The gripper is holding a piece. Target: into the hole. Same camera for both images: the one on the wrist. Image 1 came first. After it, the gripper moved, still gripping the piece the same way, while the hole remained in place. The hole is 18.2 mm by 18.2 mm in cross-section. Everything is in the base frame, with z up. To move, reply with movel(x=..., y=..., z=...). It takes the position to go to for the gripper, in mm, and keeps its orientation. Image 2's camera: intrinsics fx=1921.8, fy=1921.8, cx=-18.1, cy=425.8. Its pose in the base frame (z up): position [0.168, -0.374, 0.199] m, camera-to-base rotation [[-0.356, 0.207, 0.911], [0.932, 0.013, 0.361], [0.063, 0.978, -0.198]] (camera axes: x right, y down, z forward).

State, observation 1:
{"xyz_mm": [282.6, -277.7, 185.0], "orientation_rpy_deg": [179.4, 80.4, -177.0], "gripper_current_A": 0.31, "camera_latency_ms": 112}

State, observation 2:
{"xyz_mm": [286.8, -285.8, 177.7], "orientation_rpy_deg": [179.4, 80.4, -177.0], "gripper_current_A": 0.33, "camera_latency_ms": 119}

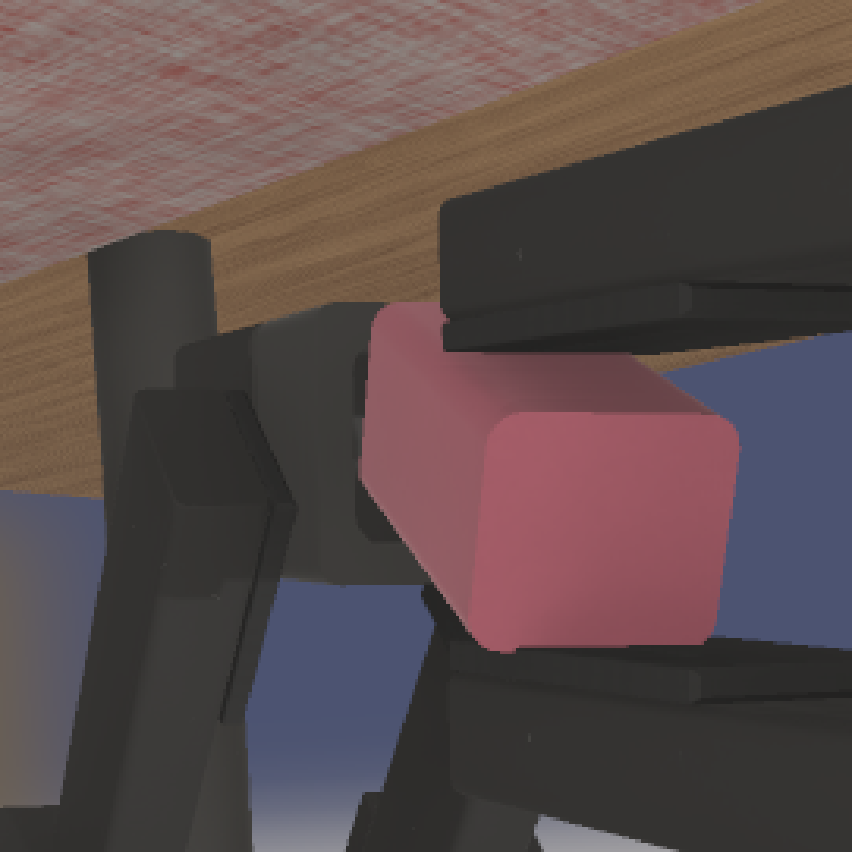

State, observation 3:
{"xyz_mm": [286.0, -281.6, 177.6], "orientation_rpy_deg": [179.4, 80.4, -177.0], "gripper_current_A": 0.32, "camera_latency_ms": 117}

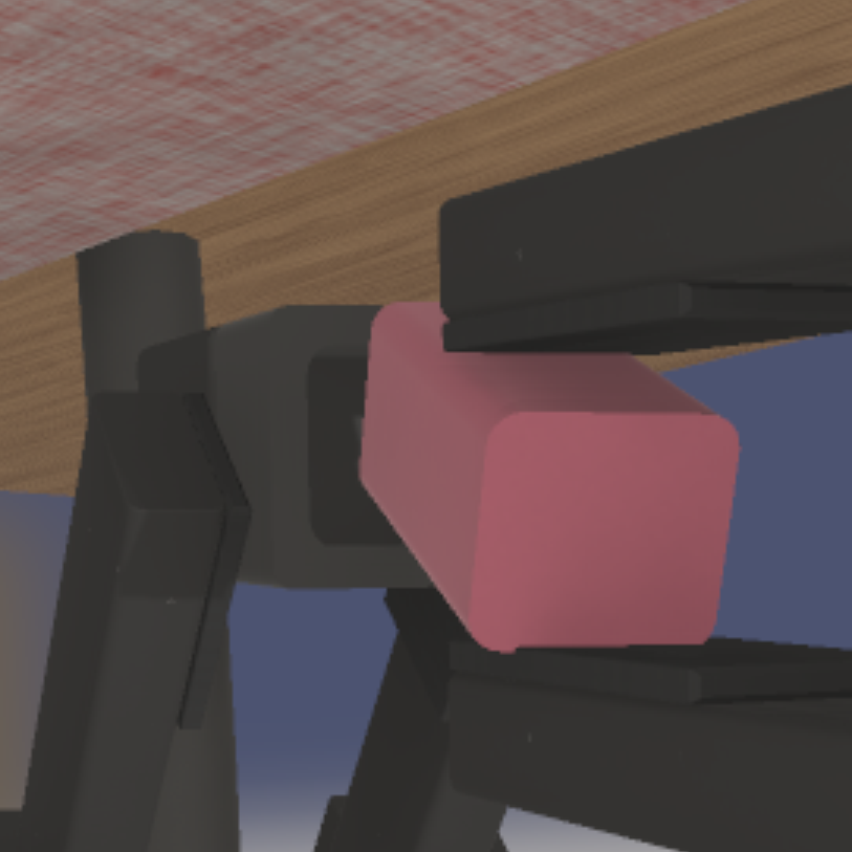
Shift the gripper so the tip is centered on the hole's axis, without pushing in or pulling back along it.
movel(x=287.1, y=-284.1, z=181.1)

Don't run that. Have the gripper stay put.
movel(x=286.0, y=-281.6, z=177.6)
